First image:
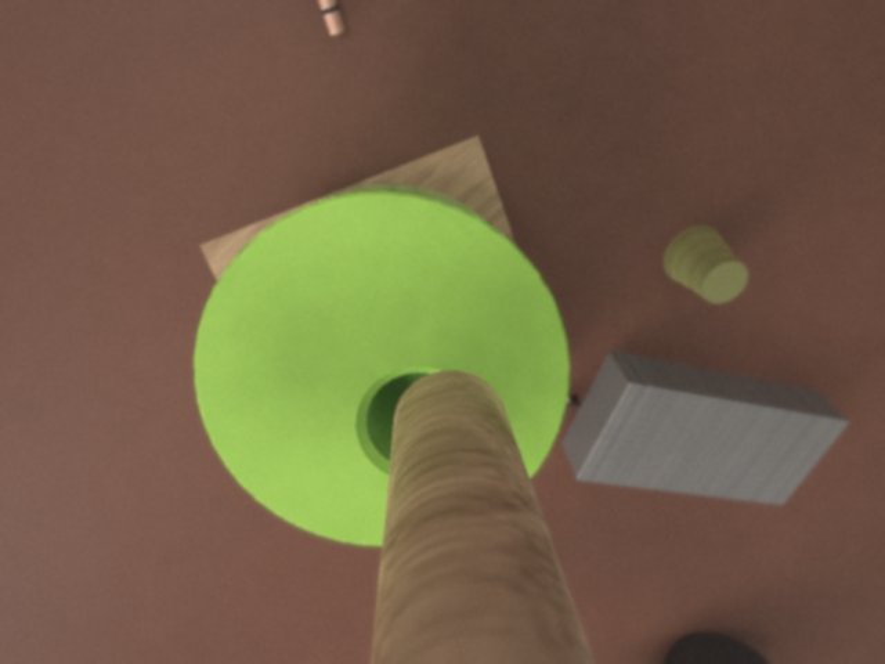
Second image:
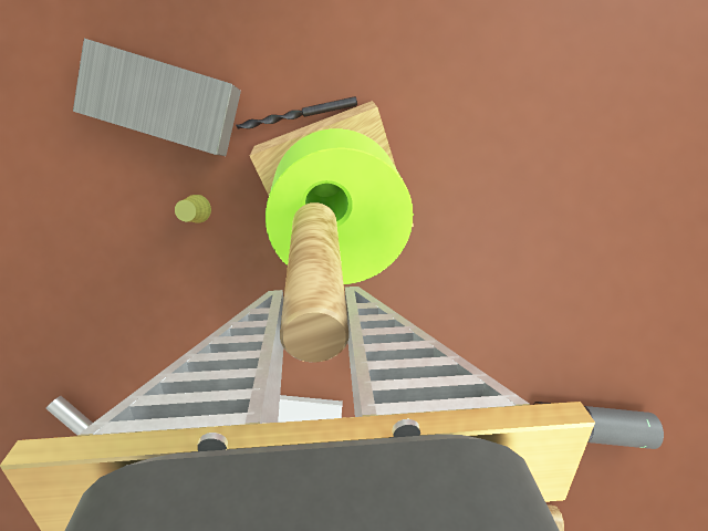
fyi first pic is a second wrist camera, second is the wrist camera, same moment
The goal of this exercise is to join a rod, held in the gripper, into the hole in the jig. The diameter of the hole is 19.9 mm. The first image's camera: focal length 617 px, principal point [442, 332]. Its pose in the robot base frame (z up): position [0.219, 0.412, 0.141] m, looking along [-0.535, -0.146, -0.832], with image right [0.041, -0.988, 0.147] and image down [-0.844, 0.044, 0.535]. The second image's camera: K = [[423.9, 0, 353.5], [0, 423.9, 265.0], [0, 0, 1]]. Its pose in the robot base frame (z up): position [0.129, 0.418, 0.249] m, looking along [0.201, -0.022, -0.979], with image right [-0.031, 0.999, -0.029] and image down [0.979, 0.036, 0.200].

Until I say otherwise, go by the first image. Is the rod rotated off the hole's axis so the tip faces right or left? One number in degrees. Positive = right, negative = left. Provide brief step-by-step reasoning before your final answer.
Tip at [450, 421]
50 mm back along its center line: [475, 632]
If it were straight, that would be at [475, 632]
The difference has a component of 0.0 px left
At about 10.52 px/mm, that's 0.0 / 10.52 = 0.0 mm
Its tail end leans asin(0.0 / 50) = 0° that way
=> 0
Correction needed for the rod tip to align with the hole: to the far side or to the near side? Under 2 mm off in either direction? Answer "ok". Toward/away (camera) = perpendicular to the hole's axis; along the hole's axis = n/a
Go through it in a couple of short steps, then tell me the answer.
The first image: tip at [450, 421], hole at [418, 425]
The second image: tip at [314, 222], hole at [326, 205]
Let g be the gap along the axis, d the offset away from the first image's camera, and s the offset to the right in the first image
s ≈ 5.8 mm
In the first image it looks -0.8 mm out along the axis: 0.4 g + 0.91 d - 0.06 s = -0.8
In the second image it looks 7.2 mm out along the axis: 0.36 g - 0.93 d - 0.01 s = 7.2
Solving: g = 8.8 mm, d = -4.4 mm
=> far side
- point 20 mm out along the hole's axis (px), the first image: [418, 477]
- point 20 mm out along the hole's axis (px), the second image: [328, 222]
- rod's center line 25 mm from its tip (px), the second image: [314, 247]
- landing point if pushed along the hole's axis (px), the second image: [314, 215]
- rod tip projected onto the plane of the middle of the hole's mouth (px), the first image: [448, 402]
